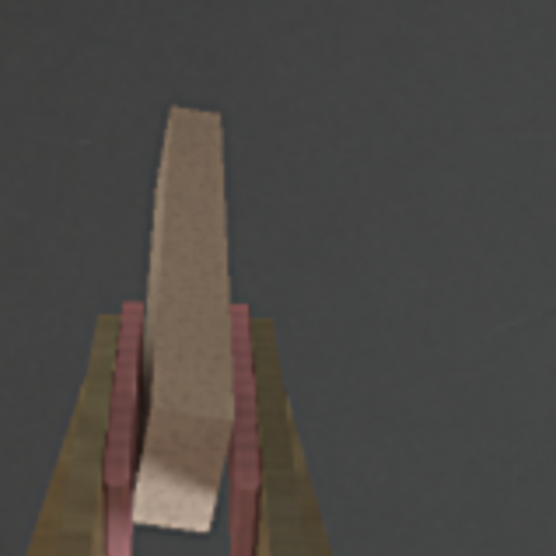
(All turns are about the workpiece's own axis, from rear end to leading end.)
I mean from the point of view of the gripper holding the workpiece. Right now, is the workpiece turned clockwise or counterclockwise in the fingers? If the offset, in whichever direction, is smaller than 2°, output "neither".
Clockwise
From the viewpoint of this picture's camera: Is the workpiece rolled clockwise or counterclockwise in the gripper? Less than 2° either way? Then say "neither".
Clockwise
